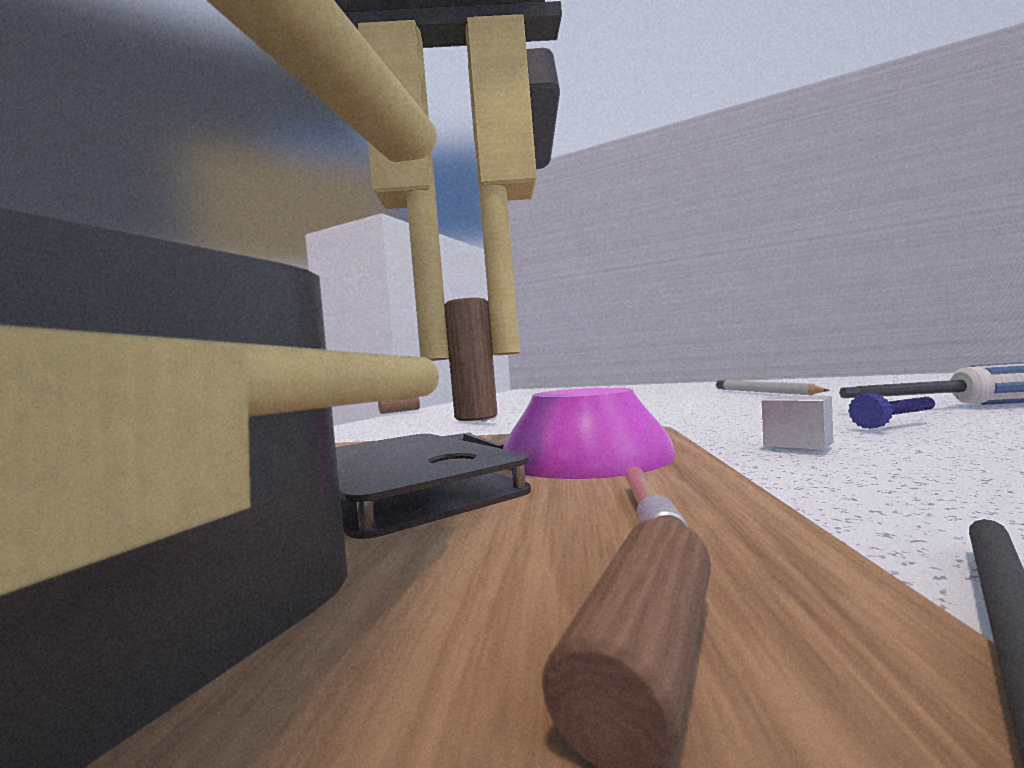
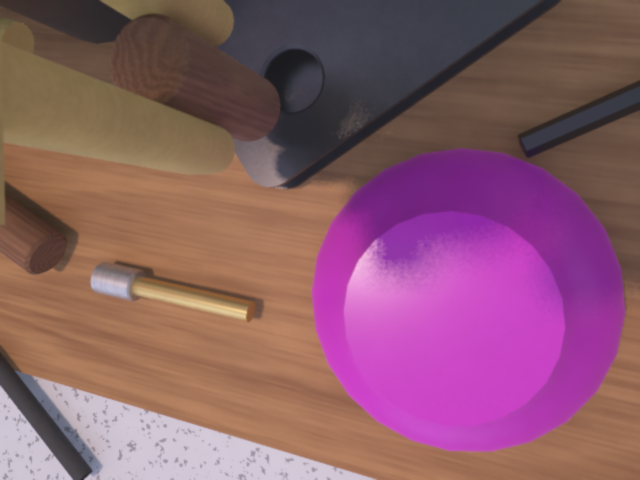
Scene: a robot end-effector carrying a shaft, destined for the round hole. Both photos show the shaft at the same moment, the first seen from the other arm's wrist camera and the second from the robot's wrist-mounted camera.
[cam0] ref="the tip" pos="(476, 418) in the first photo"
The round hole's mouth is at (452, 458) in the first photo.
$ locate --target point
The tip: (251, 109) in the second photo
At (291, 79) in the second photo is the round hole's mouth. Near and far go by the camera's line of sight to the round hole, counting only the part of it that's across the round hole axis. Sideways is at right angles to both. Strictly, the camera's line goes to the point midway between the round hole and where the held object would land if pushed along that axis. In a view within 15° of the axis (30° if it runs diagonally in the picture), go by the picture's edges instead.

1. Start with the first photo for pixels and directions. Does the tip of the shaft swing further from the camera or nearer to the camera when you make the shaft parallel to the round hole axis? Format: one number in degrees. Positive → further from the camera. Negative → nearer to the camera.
0

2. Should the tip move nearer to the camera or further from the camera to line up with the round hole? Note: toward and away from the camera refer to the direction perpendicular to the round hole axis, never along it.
Further

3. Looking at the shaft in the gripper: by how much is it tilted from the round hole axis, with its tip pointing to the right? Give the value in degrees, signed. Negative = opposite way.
1

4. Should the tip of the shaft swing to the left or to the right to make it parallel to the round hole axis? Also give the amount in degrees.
1° left
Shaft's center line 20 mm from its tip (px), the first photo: (471, 367)
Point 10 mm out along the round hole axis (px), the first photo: (450, 433)
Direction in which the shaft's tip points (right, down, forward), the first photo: [0.08, 1.00, 0.06]
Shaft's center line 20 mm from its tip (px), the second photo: (214, 91)
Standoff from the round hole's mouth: 16.1 mm
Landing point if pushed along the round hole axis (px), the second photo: (274, 119)
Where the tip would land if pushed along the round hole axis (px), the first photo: (479, 458)

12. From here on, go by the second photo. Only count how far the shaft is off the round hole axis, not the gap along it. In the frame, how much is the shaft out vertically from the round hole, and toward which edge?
12.2 mm, toward the bottom edge

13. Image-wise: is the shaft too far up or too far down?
Too far down
